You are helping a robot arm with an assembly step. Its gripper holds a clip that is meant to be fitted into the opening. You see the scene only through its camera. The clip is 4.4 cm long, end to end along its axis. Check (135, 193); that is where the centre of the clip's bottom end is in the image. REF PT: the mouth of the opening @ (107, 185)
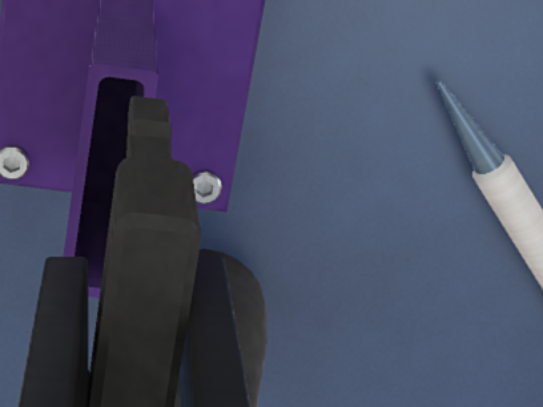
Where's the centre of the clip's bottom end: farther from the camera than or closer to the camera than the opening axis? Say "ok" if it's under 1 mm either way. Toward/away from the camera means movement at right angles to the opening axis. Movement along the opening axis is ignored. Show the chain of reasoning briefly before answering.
Leading end at (135, 193), opening at (107, 185)
Gap along the axis ≈ 5.6 mm
Pushed straight in, it lands at (136, 176)
Its miss has a component of 10.0 px closer to the camera
Scale that way ≈ 6.59 px/mm
Offset = 10.0 / 6.59 = 1.5 mm
=> closer
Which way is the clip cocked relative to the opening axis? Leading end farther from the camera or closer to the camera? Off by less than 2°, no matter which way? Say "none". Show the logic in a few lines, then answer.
If it were straight, the clip would be seen about 24° from end-on
It's seen about 24° from end-on
Its back end leans 24 - 24 = 0°
=> none
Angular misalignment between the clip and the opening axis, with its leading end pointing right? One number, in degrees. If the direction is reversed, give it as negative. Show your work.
Leading end at (135, 193)
30 mm back along its center line: (135, 309)
If it were straight, that would be at (135, 309)
The difference has a component of 0.0 px right
At about 9.44 px/mm, that's 0.0 / 9.44 = 0.0 mm
Its back end leans asin(0.0 / 30) = 0° that way
=> 0
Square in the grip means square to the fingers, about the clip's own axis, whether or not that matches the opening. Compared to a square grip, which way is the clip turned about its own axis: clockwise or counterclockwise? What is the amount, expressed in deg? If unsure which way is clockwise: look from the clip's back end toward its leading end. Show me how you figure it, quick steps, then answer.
Across its leading end, its midline runs from (117, 191) to (153, 195)
Square in the fingers, that would run from (117, 193) to (154, 193)
So it's rolled about 7° clockwise
=> clockwise, 7°
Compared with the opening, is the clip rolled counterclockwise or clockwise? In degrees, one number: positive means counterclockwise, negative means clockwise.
1
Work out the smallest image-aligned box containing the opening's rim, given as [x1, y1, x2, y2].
[73, 78, 142, 287]
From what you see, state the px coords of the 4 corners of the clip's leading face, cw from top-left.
(130, 95), (167, 100), (140, 286), (105, 282)
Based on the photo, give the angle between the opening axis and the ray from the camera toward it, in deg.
24°
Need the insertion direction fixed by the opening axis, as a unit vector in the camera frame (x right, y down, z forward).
[-0.04, -0.26, 0.97]
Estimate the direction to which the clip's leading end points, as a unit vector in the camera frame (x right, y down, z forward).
[-0.04, -0.26, 0.97]
